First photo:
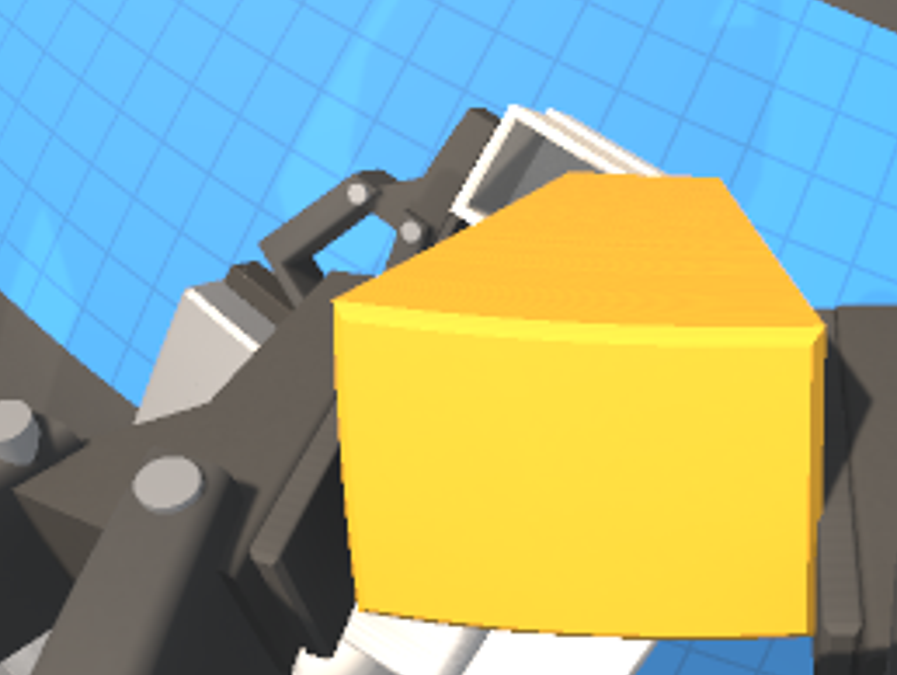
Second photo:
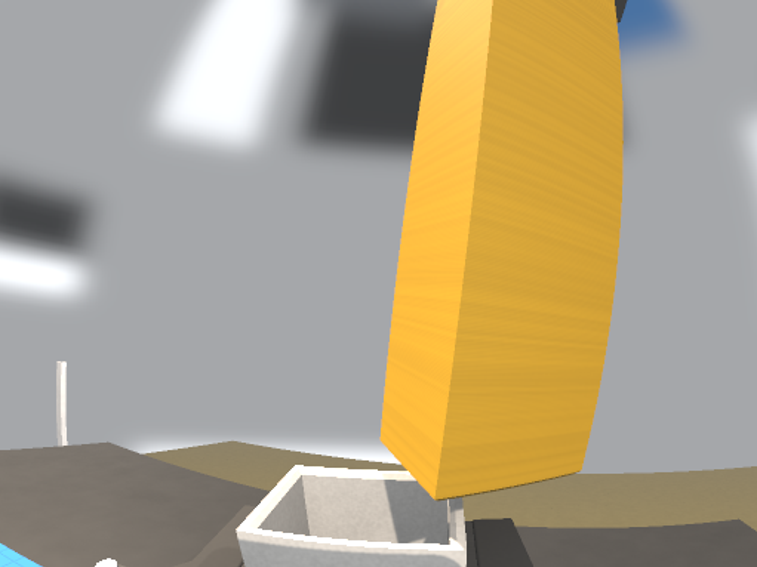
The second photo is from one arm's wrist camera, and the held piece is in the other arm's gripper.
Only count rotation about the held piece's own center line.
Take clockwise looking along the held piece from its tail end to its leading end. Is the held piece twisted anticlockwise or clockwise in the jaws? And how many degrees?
0°
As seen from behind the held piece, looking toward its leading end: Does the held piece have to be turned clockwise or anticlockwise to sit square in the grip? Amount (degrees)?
0°
